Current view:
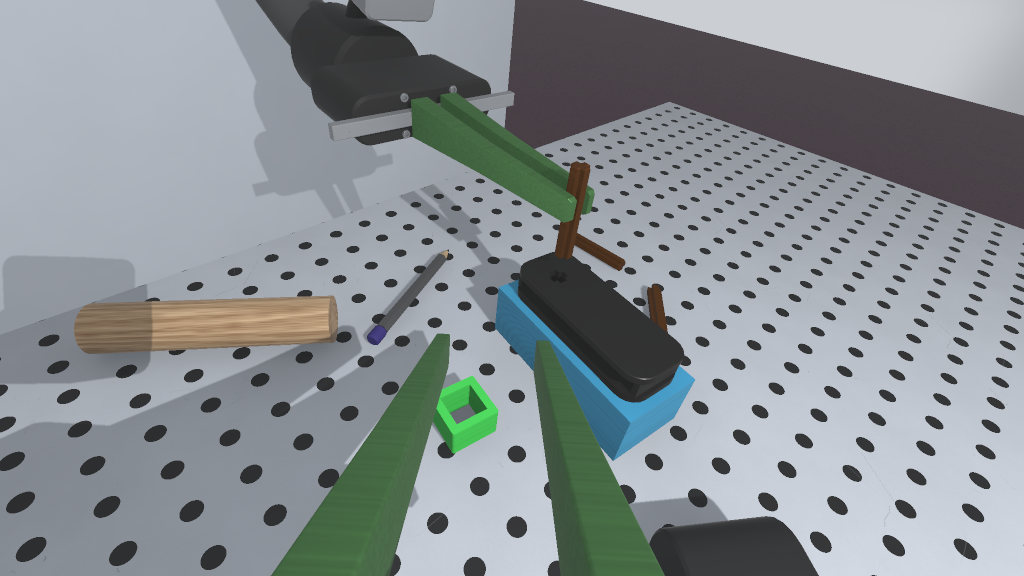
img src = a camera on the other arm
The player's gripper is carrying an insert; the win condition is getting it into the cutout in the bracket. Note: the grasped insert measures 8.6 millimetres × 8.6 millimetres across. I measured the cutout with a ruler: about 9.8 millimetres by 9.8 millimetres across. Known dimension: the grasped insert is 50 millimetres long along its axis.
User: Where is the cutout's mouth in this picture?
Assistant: (558, 276)

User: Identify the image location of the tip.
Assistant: (563, 255)

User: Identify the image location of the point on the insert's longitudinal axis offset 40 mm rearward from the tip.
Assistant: (577, 184)

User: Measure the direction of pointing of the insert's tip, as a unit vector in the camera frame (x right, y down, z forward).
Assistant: [-0.08, 0.75, 0.65]

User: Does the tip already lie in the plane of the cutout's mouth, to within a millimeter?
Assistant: no

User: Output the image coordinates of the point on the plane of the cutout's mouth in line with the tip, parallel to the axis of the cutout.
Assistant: (559, 274)

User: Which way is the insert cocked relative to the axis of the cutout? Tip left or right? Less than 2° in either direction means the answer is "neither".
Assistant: neither

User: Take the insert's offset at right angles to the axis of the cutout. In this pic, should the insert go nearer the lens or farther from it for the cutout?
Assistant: Nearer

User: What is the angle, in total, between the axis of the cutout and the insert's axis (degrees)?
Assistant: 0°
